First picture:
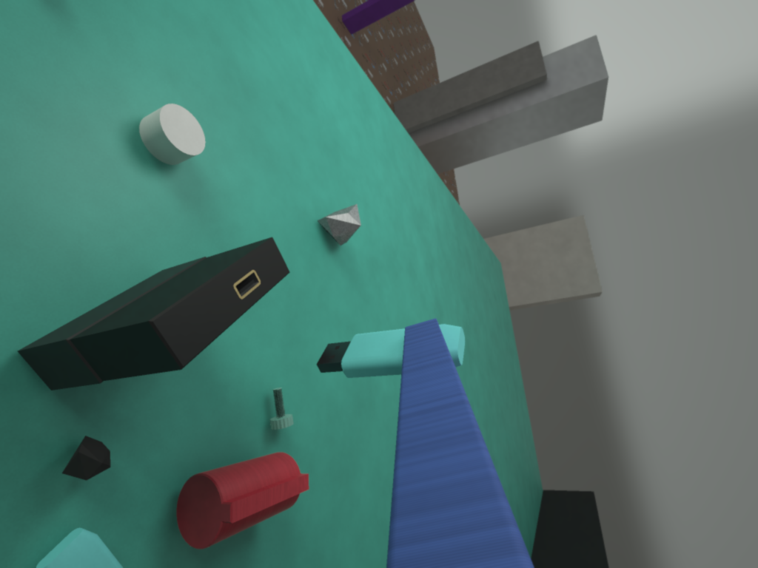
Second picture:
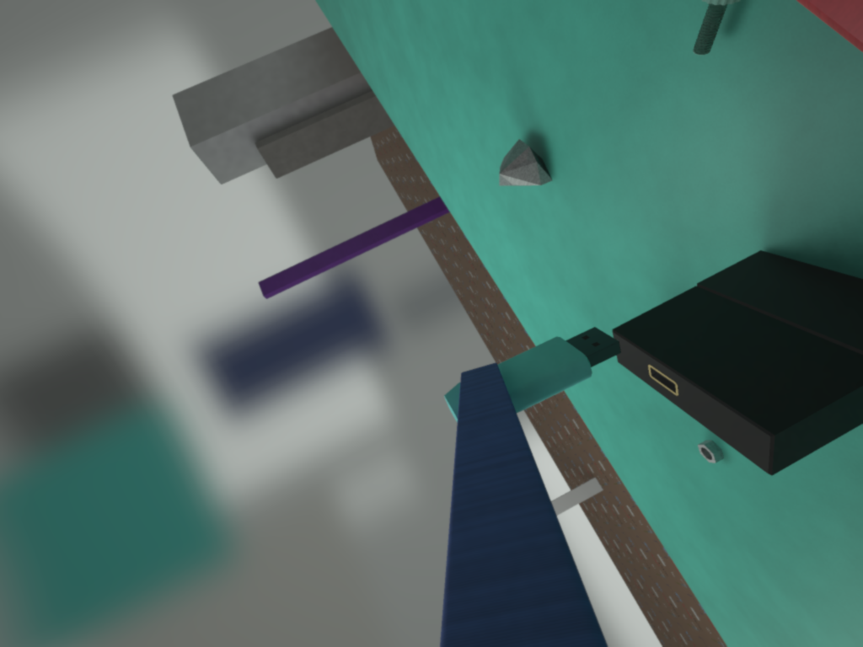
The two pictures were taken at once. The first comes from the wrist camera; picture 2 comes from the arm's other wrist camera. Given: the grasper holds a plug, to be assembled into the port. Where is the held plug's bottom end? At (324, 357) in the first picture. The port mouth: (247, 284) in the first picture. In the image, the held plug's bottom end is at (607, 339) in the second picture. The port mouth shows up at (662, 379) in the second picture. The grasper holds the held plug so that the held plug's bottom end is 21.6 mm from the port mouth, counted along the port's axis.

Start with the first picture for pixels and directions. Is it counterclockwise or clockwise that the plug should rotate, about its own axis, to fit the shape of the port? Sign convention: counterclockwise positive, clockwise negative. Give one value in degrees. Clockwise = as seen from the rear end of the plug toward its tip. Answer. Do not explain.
-4

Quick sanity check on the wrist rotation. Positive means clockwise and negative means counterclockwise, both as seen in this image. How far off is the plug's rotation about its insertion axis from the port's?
-4°

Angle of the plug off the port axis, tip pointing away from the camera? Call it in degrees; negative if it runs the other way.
-1

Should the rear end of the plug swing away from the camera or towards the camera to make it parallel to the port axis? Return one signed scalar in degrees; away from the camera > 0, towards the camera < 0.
-1

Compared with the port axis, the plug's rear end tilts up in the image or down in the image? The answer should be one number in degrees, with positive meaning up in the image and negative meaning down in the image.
-2

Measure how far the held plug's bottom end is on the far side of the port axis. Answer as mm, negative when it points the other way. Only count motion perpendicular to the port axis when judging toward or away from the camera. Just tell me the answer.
+10.4

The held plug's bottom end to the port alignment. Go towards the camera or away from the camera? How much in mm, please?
10.4 mm towards
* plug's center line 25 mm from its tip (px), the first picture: (383, 352)
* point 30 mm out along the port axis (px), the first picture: (310, 267)
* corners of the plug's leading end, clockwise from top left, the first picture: (327, 343), (332, 351), (320, 373), (315, 364)
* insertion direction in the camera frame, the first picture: [-0.89, 0.19, 0.41]
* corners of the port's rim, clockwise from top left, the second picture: (650, 366), (675, 384), (676, 393), (651, 375)
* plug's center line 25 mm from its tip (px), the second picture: (536, 373)
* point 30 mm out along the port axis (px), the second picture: (592, 417)
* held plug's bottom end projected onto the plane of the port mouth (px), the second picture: (667, 308)
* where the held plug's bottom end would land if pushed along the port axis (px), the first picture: (280, 363)
